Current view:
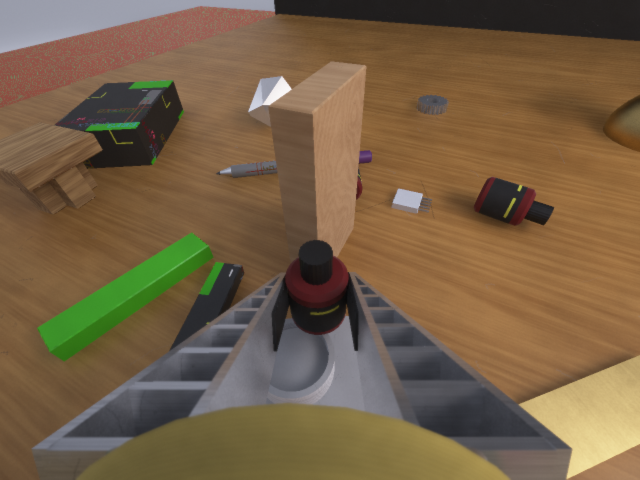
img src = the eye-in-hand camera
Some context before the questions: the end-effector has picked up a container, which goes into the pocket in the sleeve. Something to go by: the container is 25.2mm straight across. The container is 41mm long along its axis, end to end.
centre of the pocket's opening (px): (293, 354)
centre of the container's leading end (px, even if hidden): (318, 311)
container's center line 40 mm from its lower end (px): (315, 254)
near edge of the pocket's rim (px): (296, 391)
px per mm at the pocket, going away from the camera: 2.3
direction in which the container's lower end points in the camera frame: [0.02, 0.70, 0.72]
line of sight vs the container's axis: 31 degrees
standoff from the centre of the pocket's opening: 0.02 cm
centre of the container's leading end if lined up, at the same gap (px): (293, 354)
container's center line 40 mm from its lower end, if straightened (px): (315, 254)

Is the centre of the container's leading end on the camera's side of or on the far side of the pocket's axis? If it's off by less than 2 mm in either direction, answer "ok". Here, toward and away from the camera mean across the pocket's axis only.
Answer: far side

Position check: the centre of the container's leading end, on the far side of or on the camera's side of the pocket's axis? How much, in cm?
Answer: far side, 1.85 cm

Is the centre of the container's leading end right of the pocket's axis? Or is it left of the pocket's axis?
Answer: right

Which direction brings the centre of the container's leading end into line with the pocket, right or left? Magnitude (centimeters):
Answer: left, 1.28 cm
